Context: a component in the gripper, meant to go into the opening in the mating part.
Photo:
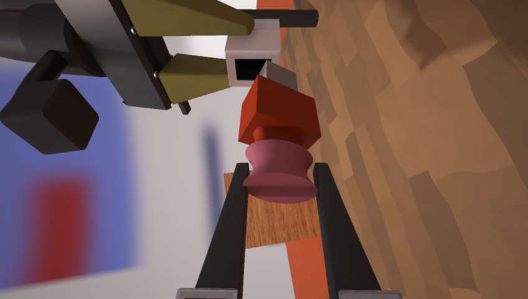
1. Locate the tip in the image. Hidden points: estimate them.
(276, 74)
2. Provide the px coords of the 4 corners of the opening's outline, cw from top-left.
(235, 59), (270, 59), (270, 79), (237, 79)
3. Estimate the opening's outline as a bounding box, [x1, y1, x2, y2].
[235, 59, 270, 79]
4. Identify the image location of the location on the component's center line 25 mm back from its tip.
(277, 101)
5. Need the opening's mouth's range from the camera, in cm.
15.6 cm
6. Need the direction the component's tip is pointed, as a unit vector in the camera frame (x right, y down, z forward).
[0.01, -0.78, 0.62]
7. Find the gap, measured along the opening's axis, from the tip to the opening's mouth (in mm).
9
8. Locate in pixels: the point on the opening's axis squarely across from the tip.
(252, 78)
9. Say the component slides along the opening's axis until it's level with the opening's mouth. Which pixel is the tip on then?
(276, 65)
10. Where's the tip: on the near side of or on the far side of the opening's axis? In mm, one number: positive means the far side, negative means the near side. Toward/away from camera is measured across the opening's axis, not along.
-3
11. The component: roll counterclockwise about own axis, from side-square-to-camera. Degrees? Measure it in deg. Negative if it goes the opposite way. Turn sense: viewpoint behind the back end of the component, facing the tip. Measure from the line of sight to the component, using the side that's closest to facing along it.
-30
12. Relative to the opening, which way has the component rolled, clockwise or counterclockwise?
Clockwise
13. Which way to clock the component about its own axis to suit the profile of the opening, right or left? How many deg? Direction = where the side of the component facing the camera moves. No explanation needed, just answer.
26° left
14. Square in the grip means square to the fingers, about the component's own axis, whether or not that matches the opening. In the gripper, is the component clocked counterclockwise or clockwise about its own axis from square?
Clockwise
